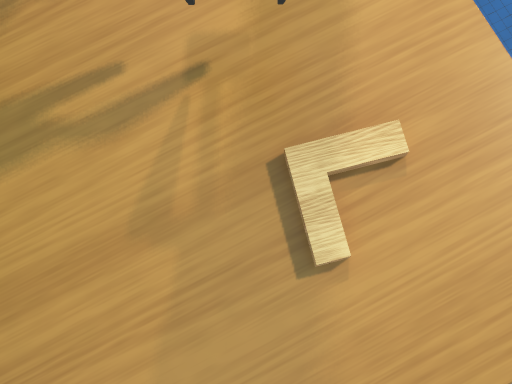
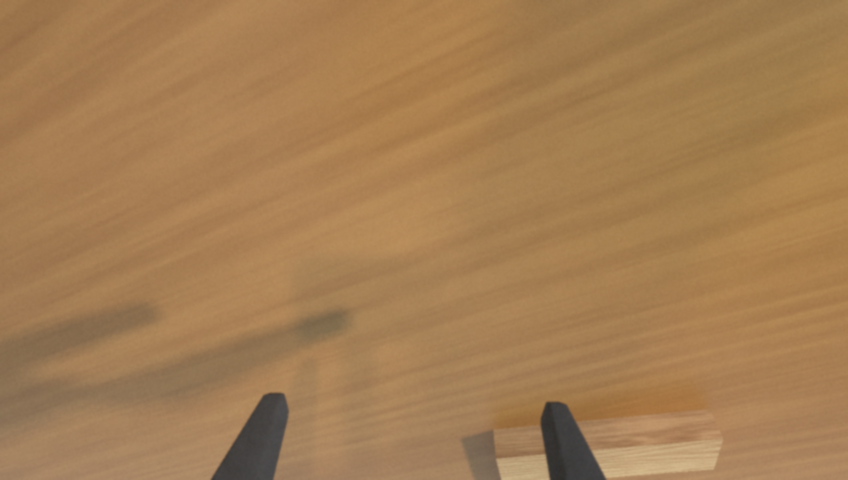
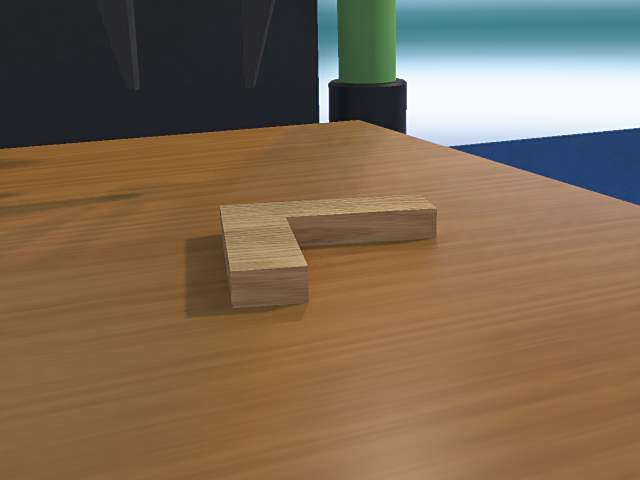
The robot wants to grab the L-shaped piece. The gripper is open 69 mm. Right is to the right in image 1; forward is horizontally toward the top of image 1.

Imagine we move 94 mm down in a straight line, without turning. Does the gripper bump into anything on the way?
Yes
